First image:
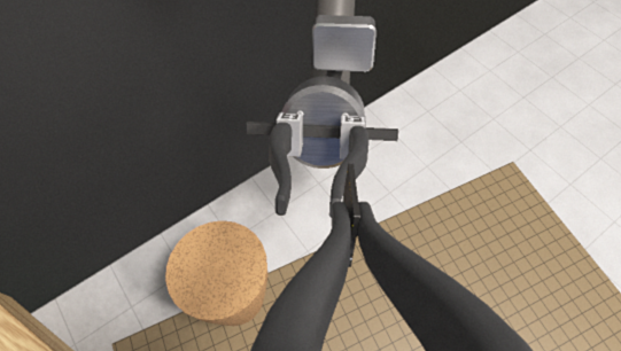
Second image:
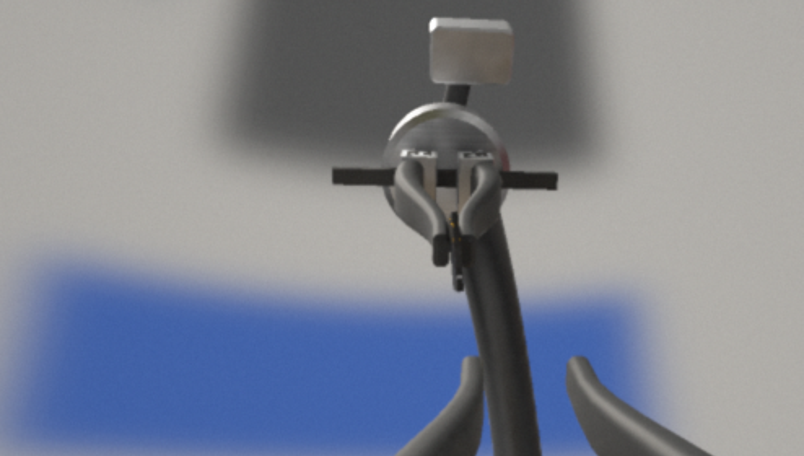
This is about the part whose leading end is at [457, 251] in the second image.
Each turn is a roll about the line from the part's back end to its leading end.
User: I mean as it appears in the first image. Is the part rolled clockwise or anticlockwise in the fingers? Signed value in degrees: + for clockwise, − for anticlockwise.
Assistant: +5
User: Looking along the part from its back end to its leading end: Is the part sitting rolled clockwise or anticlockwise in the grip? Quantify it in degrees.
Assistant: 5° clockwise
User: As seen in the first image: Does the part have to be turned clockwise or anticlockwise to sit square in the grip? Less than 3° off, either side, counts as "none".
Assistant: anticlockwise
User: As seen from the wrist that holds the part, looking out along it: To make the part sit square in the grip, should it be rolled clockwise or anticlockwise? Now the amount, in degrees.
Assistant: 5° anticlockwise
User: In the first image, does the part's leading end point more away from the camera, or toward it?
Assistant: away
